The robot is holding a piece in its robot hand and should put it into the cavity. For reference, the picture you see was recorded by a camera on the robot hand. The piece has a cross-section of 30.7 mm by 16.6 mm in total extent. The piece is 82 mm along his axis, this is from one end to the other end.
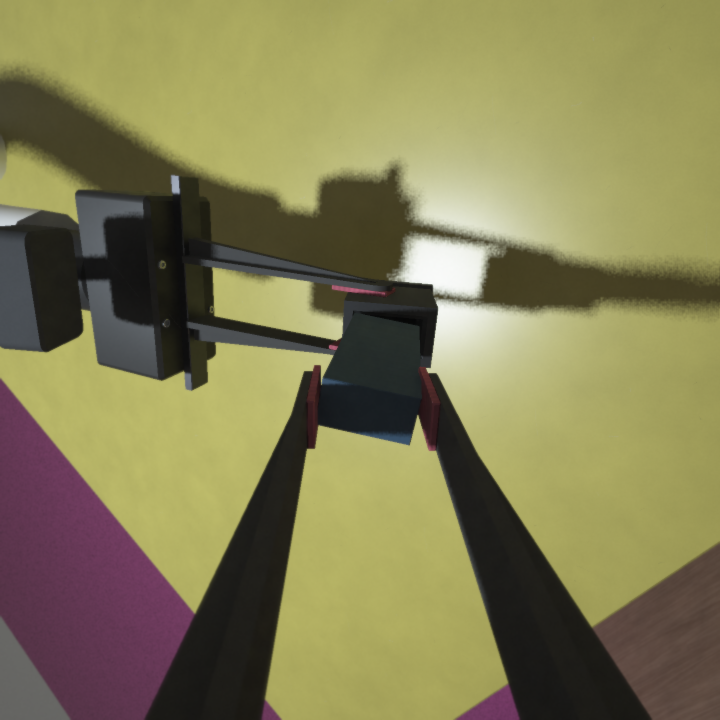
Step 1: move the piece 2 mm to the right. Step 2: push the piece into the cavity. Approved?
No. Tilt the piece's rear end 3° to the right, pivoting on its tip. Roll it 7° anticlockwise, as seen from its rear end. Then make that move, and push it straight in.

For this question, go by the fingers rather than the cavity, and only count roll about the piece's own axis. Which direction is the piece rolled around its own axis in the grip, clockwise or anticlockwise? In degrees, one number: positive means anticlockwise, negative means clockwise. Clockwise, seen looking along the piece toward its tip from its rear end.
-9
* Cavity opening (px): (388, 335)
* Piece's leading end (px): (383, 335)
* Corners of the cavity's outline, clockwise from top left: (356, 314), (423, 320), (419, 354), (354, 349)
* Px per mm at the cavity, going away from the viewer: 2.0
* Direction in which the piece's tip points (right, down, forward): [0.11, -0.34, 0.93]
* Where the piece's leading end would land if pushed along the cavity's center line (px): (383, 334)
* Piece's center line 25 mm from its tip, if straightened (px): (382, 353)
